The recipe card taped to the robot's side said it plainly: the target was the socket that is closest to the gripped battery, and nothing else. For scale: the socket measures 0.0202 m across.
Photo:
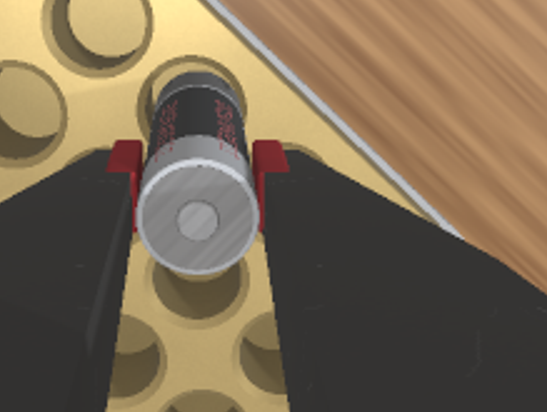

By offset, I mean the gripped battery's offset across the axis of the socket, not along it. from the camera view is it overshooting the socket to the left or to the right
to the right
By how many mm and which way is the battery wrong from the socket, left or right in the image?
1.3 mm right
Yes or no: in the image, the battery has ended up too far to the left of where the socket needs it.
No
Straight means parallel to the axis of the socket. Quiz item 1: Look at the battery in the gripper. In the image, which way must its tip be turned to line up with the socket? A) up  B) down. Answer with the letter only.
B
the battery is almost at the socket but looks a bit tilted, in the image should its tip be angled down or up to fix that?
its tip should be angled down.
